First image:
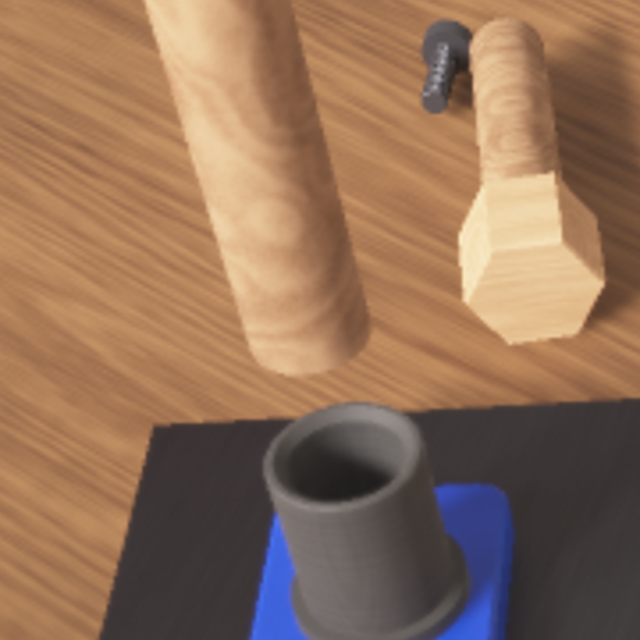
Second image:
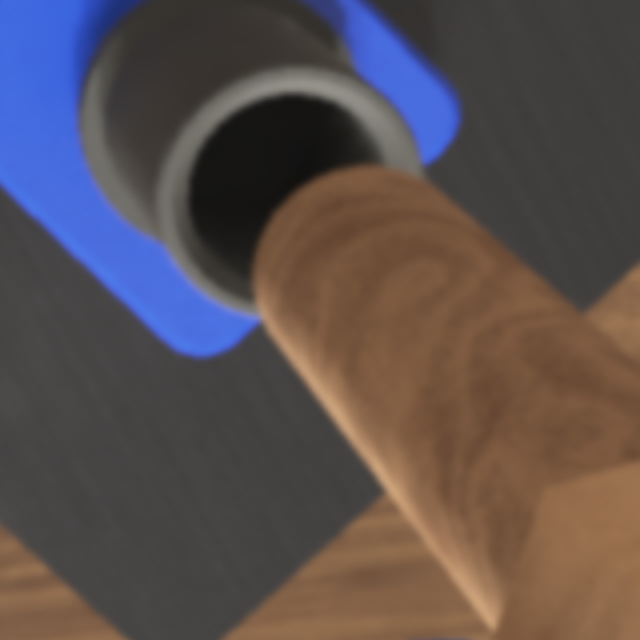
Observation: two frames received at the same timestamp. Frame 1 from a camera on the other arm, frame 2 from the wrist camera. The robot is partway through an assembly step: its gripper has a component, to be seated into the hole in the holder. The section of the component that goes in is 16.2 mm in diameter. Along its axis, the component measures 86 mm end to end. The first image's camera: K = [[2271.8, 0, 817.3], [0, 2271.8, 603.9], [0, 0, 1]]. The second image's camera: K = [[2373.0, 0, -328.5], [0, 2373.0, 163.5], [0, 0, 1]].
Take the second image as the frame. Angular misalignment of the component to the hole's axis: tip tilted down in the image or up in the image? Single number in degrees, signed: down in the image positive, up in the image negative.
0
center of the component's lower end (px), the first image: (311, 334)
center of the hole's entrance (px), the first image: (343, 453)
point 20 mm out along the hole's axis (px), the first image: (313, 343)
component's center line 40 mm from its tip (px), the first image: (240, 78)
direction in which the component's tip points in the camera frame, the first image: [0.05, 0.68, 0.73]
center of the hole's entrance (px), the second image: (291, 194)
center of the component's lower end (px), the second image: (362, 271)
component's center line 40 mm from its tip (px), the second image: (556, 479)
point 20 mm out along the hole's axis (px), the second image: (359, 266)
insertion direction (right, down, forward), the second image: [0.00, -0.26, 0.97]
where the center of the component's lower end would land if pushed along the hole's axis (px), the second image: (290, 193)
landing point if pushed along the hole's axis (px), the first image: (343, 452)
